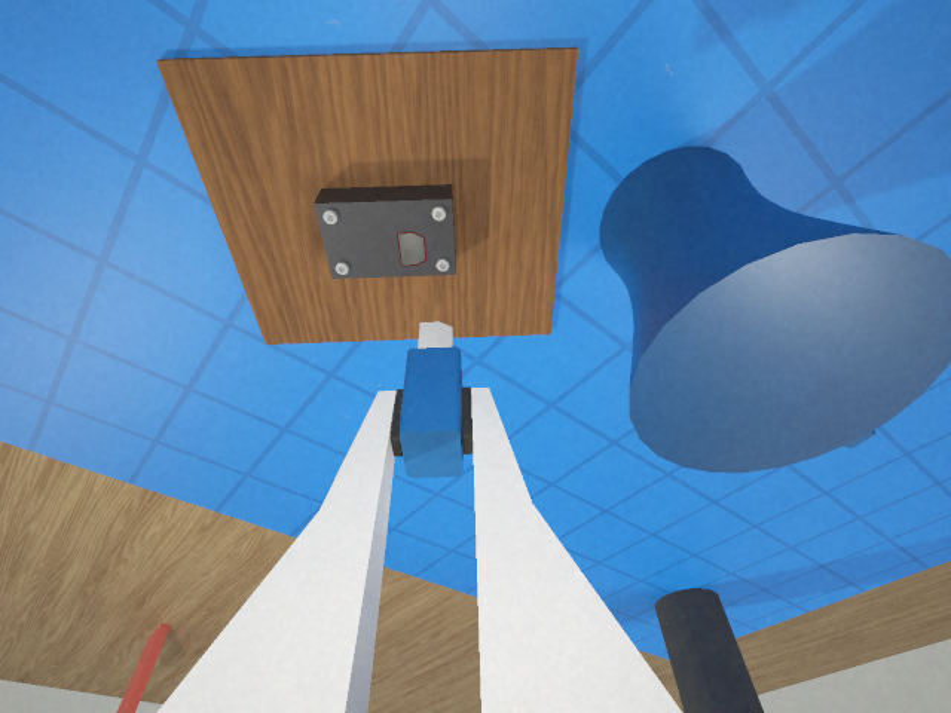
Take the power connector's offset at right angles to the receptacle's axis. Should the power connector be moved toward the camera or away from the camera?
away from the camera

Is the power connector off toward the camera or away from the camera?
toward the camera

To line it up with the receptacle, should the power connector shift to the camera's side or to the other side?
the other side

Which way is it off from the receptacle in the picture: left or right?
Right
